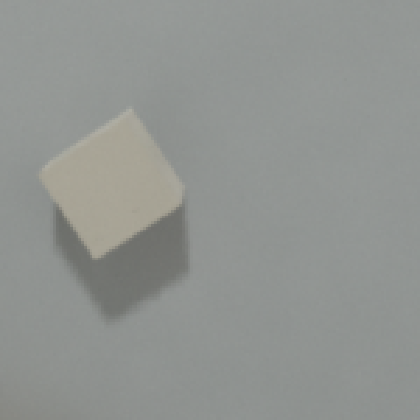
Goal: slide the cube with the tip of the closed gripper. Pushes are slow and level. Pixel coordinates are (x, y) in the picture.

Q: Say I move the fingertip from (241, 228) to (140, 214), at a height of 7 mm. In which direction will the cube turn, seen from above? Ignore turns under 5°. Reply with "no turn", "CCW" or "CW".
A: CW
